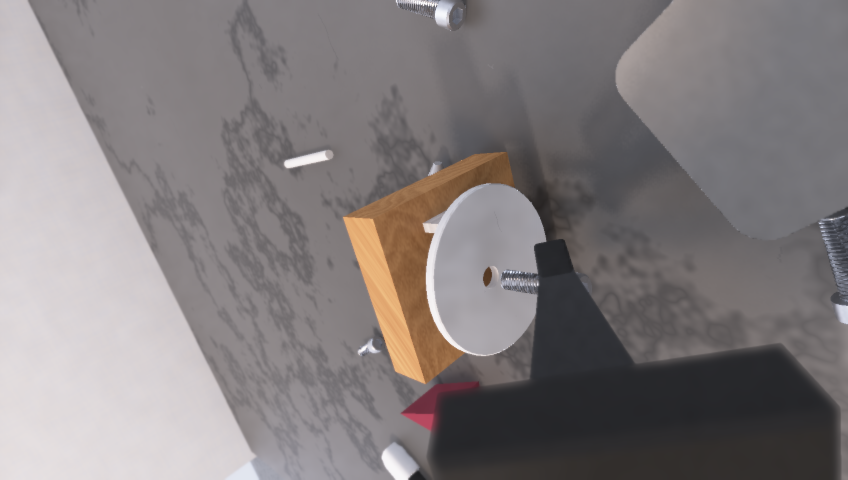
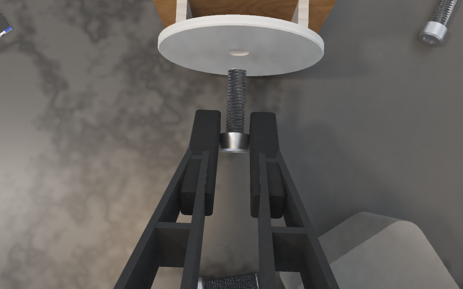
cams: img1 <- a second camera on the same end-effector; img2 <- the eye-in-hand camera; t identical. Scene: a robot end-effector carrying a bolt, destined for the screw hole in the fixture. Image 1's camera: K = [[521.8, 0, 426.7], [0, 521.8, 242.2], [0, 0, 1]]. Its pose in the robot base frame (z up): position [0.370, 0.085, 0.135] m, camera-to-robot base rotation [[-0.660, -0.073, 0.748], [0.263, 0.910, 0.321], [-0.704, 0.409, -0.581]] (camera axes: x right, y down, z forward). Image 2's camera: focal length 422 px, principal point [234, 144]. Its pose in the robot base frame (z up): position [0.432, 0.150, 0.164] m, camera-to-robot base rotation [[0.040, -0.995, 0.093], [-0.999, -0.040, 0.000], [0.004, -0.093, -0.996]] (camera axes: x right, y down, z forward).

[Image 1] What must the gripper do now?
It's lined up and straight, so push it straight in.
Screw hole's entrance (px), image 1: [490, 277]
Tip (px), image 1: [506, 279]
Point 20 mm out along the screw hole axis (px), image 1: [546, 286]
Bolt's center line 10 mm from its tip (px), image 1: [534, 283]
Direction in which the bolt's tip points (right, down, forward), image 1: [-0.66, -0.07, 0.75]
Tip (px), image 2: [237, 70]
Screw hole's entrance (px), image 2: [238, 52]
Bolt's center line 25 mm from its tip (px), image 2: [234, 150]
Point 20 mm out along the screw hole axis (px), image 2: [235, 115]
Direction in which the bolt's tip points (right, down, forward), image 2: [0.04, -0.99, 0.09]
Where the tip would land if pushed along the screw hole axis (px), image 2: [238, 52]
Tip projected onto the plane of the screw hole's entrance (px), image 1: [491, 276]
